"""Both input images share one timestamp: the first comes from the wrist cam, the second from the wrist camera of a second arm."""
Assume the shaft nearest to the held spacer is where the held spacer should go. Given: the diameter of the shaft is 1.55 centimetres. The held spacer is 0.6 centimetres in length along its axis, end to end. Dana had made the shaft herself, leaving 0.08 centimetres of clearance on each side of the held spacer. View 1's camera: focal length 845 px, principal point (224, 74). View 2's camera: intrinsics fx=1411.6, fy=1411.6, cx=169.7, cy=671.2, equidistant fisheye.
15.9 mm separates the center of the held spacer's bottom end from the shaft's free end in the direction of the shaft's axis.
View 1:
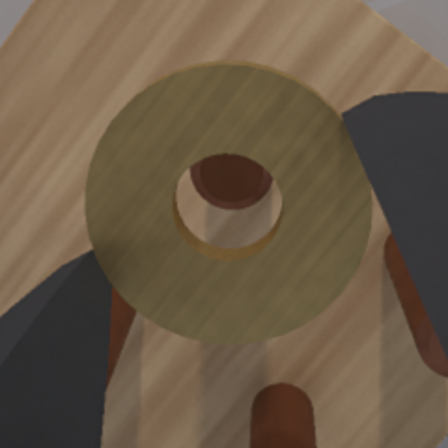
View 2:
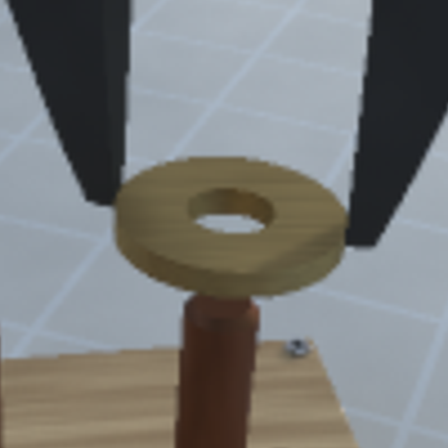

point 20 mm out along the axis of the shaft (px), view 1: (225, 202)
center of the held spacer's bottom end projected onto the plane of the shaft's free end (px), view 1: (233, 172)
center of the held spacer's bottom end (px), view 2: (229, 236)
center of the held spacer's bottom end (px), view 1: (229, 197)
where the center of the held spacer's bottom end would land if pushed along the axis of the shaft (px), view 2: (223, 303)
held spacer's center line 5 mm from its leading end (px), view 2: (230, 214)
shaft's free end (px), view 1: (231, 171)
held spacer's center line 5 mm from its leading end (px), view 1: (227, 206)
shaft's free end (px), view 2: (222, 302)
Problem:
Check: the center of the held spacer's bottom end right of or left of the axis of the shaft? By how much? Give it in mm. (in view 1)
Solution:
right, 0.4 mm
